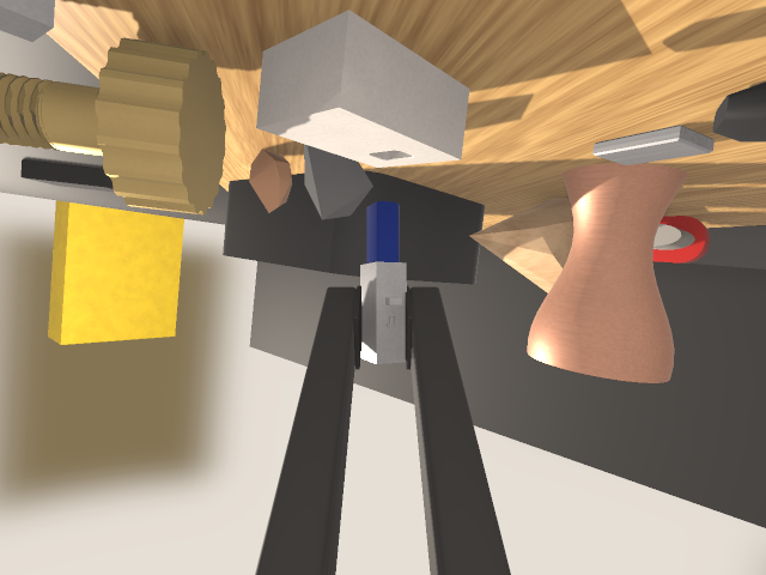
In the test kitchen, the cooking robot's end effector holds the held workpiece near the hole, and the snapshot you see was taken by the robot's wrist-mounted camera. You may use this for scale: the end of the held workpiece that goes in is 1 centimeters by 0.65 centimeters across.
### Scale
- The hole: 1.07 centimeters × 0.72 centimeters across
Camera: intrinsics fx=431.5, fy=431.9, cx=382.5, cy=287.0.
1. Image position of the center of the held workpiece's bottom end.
(382, 205)
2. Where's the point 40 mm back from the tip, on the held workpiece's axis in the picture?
(382, 349)
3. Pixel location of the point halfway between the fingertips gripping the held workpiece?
(383, 309)
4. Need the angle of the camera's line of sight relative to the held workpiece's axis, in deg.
78°
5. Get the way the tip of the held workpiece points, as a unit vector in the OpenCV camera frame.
[0.00, -1.00, 0.02]
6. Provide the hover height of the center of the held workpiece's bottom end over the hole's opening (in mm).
12 mm
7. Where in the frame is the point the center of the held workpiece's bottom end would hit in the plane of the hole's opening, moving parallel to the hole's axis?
(387, 161)
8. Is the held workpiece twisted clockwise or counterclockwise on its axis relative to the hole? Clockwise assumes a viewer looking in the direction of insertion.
Counterclockwise
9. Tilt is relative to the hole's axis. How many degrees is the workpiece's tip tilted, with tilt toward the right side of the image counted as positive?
-6°
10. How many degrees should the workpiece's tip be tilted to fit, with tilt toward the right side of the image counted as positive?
6°
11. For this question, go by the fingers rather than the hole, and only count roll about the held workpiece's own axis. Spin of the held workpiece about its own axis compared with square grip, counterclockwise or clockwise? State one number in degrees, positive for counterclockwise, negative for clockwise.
-23
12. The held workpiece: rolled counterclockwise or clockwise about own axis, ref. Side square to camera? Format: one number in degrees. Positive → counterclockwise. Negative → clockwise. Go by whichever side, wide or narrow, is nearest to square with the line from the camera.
-22
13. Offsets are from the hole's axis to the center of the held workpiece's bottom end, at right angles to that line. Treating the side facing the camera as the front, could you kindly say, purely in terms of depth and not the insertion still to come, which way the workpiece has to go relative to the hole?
Toward the front
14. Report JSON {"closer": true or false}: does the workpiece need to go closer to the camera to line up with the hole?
{"closer": true}
